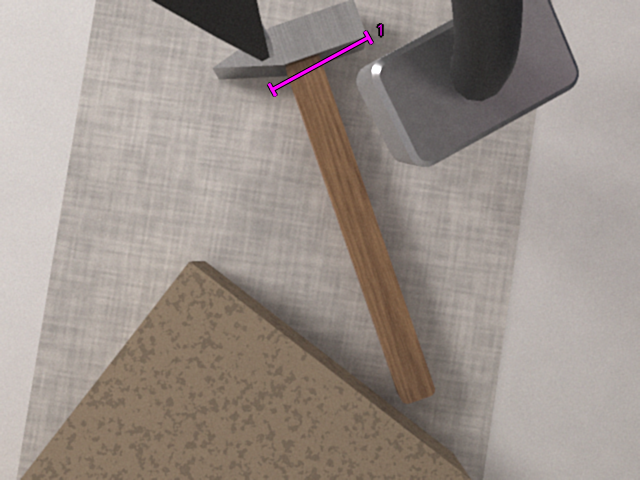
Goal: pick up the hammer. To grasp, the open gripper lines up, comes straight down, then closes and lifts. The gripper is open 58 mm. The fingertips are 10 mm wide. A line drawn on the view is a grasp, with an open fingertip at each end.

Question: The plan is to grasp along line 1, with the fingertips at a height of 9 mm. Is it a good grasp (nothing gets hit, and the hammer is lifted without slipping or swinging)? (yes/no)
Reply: yes
